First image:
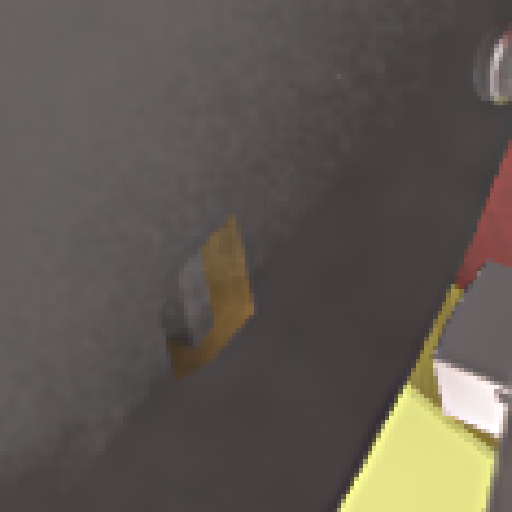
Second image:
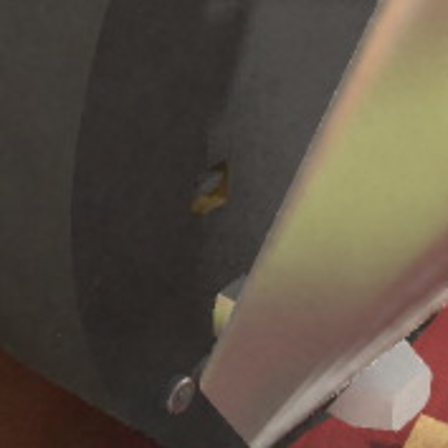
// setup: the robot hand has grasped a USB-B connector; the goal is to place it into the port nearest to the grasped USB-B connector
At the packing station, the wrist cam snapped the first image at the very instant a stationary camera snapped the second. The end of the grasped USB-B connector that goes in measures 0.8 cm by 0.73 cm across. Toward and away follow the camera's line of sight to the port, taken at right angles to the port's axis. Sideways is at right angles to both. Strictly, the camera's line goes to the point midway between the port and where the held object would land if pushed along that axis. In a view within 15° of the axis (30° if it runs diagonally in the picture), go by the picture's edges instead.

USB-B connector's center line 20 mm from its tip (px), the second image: (338, 360)
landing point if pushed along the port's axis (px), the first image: (322, 285)

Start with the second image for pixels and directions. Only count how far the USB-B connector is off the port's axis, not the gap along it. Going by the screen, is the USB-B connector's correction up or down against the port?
The correction is up on the screen.
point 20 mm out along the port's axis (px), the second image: (317, 240)
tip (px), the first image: (464, 340)
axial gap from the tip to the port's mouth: 11 mm

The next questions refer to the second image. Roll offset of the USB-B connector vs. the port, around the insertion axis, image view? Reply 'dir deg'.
ccw 7

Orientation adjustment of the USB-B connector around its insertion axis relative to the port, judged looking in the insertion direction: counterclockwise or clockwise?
clockwise
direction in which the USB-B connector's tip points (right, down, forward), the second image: [-0.79, -0.33, 0.52]
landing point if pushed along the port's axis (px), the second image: (171, 271)
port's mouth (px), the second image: (211, 188)
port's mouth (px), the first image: (207, 304)

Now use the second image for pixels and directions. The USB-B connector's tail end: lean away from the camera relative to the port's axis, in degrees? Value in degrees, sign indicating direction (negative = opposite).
-1
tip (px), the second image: (230, 302)
